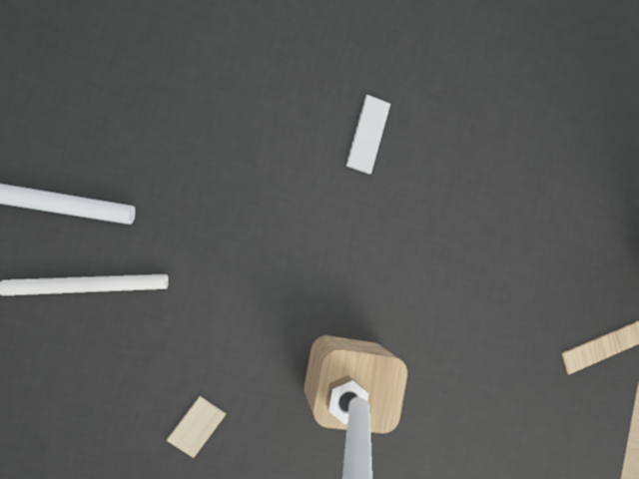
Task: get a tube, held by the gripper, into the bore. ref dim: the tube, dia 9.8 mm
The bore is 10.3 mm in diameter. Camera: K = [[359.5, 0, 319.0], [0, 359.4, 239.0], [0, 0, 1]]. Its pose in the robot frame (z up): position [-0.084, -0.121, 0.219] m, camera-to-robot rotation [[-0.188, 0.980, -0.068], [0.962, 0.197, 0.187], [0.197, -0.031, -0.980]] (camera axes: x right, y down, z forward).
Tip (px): [359, 407]
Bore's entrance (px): [348, 402]
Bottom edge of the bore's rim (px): [349, 412]
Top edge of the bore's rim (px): [348, 392]
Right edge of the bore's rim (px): [358, 401]
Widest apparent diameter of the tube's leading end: 21 px
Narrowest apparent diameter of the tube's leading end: 20 px
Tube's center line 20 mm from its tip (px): [358, 428]
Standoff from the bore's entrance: 9.5 mm
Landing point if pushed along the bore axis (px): [353, 399]
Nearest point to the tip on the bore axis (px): [354, 410]
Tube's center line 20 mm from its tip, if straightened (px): [373, 427]
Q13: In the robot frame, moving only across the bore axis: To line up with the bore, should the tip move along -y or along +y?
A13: -y
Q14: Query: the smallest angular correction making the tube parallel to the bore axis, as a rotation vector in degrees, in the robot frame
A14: [-18, -4, 0]
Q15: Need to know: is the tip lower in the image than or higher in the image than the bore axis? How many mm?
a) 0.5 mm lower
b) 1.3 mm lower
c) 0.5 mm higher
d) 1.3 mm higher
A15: d
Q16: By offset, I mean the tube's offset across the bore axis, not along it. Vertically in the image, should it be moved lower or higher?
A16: Lower
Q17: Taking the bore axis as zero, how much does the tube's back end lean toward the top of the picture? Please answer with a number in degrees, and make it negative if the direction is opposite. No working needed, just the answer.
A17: -1
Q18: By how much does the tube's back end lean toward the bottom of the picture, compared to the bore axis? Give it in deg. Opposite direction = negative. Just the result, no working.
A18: 1
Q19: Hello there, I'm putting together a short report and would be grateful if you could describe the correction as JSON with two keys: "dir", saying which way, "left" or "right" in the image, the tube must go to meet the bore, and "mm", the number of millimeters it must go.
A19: {"dir": "left", "mm": 2.4}
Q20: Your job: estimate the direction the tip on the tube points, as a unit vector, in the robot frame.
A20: [-0.08, 0.31, -0.95]
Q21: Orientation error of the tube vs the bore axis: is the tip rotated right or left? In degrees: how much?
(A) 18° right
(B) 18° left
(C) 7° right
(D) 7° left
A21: A
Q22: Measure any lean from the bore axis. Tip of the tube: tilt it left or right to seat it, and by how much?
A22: Left by 18°
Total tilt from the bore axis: 18°
